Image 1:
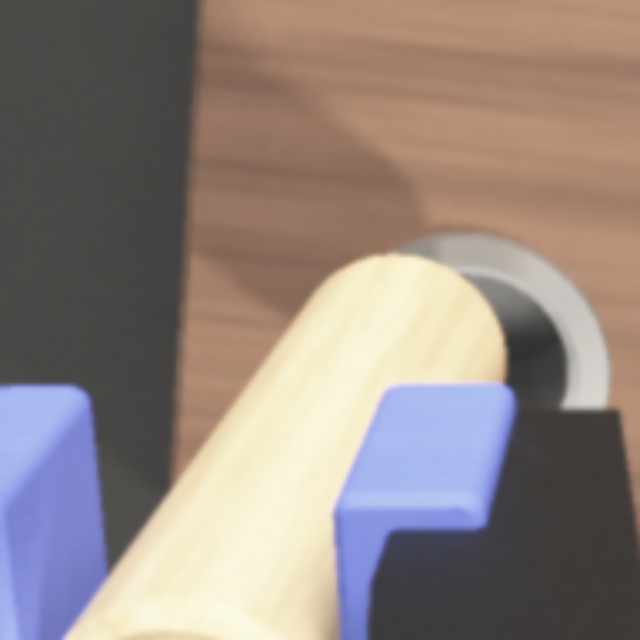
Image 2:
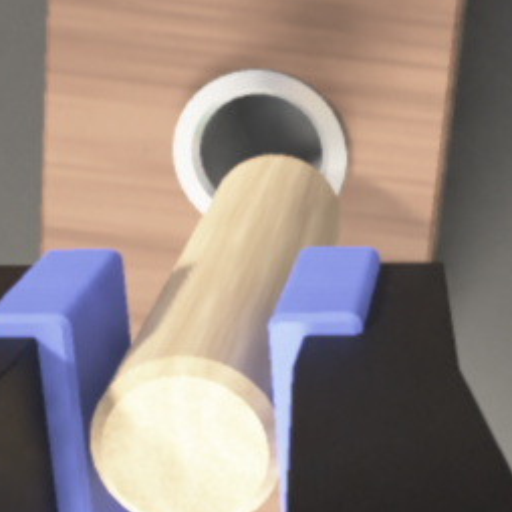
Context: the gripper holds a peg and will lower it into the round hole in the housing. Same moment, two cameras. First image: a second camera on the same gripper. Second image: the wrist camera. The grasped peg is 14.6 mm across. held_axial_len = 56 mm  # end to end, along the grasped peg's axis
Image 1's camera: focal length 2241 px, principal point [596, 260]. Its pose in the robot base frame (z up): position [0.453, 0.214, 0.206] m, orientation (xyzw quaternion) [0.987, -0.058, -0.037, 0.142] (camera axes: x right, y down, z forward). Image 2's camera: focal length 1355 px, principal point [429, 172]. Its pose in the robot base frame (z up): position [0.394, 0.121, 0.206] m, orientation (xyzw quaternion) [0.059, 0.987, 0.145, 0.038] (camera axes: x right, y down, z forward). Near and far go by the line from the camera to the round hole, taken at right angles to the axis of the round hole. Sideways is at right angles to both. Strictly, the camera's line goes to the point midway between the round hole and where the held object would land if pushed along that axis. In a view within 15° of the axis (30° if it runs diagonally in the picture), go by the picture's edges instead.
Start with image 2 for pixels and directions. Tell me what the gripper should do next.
Move the peg 5.2 mm left and 2.2 mm to the near side. Then slide it straight in.
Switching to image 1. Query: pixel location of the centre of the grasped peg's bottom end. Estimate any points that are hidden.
[403, 352]
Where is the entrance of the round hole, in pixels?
[467, 374]
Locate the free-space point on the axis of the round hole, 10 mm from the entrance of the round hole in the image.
[450, 422]
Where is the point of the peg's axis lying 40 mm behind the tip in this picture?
[265, 601]
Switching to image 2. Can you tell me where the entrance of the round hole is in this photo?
[259, 155]
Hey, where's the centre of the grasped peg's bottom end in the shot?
[278, 213]
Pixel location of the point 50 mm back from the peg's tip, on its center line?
[199, 414]
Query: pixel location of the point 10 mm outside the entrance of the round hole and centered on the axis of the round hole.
[243, 180]
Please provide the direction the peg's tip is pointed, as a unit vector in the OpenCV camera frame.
[0.02, -0.29, 0.96]
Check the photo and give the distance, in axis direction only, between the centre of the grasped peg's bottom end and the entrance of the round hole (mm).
8.3 mm
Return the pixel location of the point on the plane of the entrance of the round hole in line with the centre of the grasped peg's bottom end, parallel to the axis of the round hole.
[289, 191]
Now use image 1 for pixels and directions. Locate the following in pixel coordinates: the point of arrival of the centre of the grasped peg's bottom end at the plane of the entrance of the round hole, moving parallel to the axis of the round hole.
[419, 315]
